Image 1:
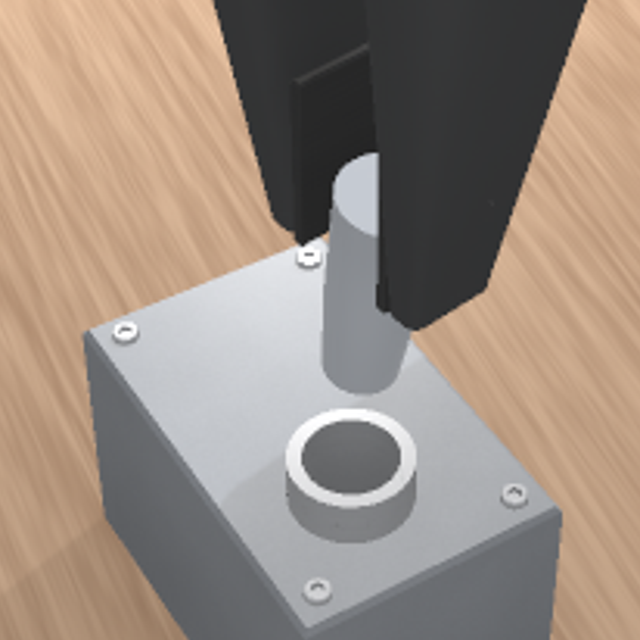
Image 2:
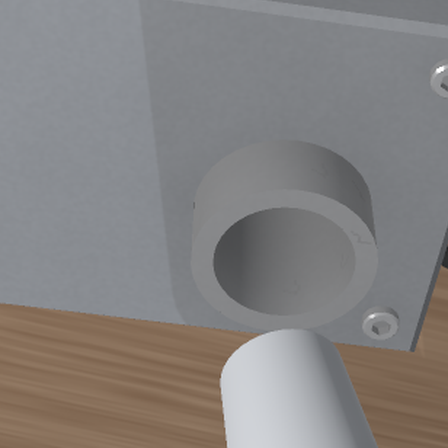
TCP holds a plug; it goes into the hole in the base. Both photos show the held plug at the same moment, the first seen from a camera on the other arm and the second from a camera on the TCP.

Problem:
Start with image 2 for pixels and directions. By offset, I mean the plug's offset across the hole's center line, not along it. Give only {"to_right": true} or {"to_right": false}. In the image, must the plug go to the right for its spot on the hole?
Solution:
{"to_right": true}

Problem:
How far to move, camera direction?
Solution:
2.5 mm away from the camera.

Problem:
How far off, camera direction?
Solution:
2.5 mm too close to the camera.

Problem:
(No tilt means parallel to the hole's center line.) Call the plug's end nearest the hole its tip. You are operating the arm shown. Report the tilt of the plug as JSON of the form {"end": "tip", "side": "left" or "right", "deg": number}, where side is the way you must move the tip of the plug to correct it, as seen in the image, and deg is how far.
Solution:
{"end": "tip", "side": "right", "deg": 10}

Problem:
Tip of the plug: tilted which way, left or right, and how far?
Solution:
10° to the left

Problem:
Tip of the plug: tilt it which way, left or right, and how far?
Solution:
10° to the right
